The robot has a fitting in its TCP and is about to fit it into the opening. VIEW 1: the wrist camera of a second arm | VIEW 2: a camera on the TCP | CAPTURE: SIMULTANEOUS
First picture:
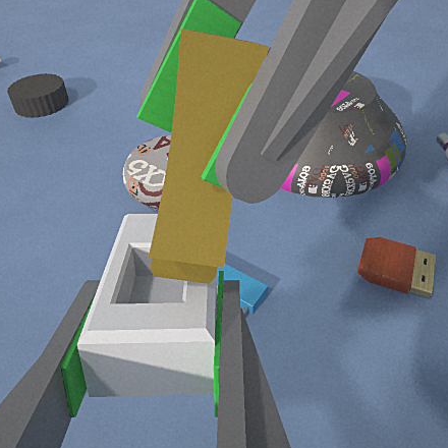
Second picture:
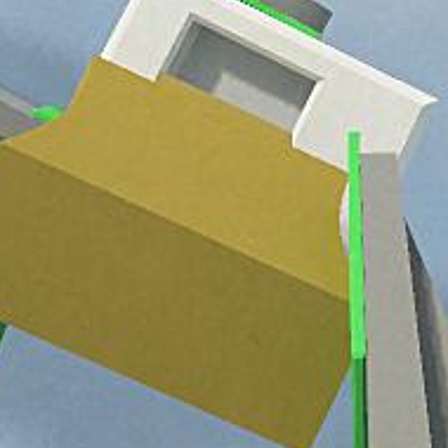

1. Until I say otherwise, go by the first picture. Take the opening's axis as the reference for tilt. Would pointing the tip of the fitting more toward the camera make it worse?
Yes
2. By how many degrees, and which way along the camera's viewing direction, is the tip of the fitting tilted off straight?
7.0° toward the camera
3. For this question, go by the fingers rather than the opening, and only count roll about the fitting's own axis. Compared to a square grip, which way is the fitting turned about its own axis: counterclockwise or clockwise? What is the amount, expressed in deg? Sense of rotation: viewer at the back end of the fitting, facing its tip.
Clockwise, 27.0°
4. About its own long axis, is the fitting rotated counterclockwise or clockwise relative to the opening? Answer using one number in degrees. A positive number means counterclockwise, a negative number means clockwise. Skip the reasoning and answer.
0.6
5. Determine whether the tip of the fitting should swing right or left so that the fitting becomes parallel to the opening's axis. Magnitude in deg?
Right, 12.0°
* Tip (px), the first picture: [184, 260]
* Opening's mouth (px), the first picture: [154, 270]
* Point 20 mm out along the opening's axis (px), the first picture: [146, 189]
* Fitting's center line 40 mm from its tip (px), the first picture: [216, 73]
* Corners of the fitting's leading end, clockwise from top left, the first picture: [162, 240], [209, 247], [209, 283], [154, 276]
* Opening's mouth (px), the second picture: [231, 95]
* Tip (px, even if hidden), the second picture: [207, 142]
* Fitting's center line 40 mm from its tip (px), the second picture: [165, 268]
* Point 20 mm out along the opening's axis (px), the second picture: [210, 94]
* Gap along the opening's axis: 2.3 mm
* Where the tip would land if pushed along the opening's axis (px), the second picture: [209, 141]
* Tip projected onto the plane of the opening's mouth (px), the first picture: [184, 269]
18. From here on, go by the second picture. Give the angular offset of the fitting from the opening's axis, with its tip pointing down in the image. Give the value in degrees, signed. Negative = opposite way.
-13.5
